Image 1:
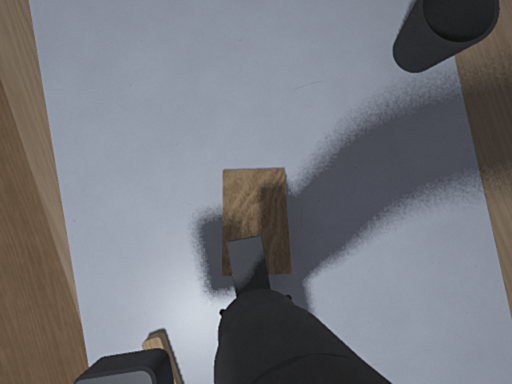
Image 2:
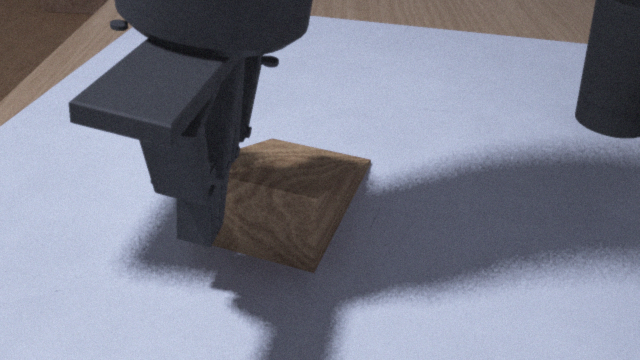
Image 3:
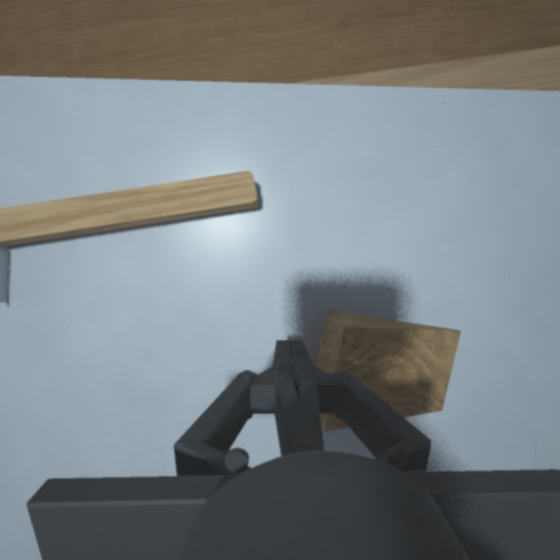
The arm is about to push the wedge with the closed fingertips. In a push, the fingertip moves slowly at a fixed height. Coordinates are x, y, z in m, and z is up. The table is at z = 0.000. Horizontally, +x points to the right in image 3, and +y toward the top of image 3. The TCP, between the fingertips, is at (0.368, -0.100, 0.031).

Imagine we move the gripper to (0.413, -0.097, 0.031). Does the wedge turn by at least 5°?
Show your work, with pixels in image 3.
The push goes from (289, 351) to (366, 343).
In image 3, it goes mostly right.
The center of mass is at (374, 366). Projected to the push's height, it's at (386, 380).
The push's line passes above the center of mass.
Pushing right, above the center of mass, turns it clockwise.
Answer: Yes

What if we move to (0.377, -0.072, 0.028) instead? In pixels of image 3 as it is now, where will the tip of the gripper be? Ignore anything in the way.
(304, 300)

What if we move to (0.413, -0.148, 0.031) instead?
(364, 426)
